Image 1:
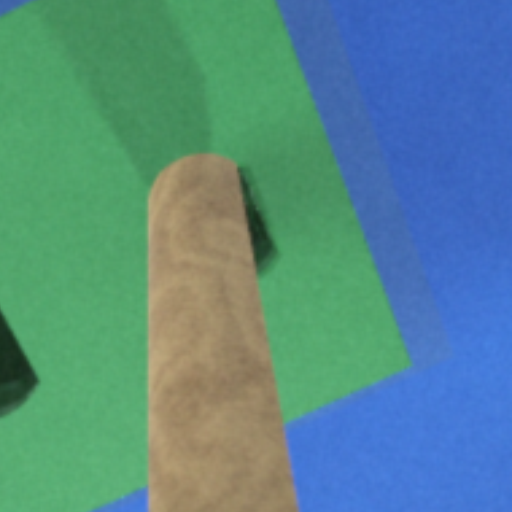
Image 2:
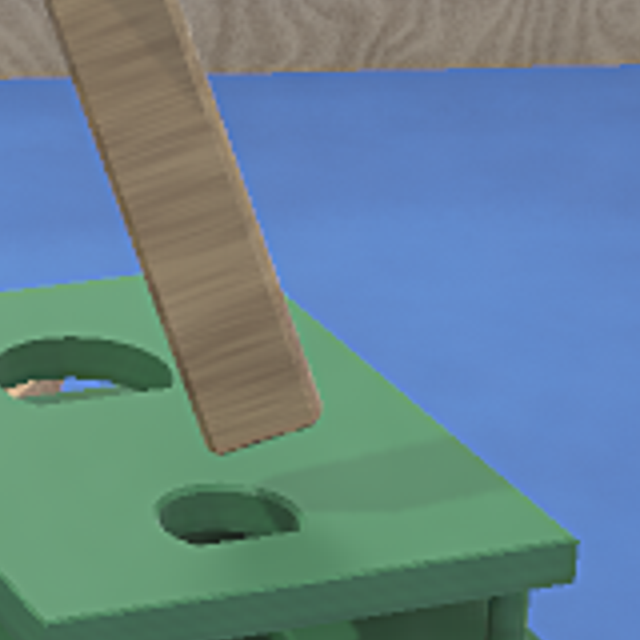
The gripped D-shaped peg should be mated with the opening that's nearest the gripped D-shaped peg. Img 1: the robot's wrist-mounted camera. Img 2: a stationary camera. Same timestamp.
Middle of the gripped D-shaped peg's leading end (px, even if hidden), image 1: (203, 205)
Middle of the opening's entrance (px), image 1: (229, 225)
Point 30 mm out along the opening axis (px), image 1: (256, 251)
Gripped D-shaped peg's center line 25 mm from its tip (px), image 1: (214, 305)
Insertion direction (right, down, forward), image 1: [-0.10, -0.33, 0.94]
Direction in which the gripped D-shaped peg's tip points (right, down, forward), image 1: [-0.07, -0.66, 0.75]
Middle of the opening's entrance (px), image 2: (229, 516)
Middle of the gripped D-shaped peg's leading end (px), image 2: (265, 428)
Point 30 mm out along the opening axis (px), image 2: (247, 291)
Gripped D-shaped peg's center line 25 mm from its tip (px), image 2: (200, 248)
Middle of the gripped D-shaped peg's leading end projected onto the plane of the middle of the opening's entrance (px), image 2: (259, 501)
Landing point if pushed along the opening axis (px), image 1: (198, 200)
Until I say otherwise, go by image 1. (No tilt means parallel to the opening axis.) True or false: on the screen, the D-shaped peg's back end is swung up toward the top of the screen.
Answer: False
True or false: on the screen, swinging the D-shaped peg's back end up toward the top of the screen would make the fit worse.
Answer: False
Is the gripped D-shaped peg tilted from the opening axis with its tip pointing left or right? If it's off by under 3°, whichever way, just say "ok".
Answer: ok
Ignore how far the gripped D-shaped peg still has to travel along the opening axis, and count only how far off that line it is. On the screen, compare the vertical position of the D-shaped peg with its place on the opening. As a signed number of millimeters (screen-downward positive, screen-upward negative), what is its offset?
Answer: -4 mm
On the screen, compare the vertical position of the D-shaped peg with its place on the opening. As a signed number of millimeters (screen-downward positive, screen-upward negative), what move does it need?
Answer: +4 mm
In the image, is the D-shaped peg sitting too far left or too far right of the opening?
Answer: Left
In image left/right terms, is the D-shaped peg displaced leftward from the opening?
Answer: Yes
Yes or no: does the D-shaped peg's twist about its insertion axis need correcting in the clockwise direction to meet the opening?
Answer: No
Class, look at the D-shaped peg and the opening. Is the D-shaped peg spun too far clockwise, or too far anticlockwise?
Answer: clockwise
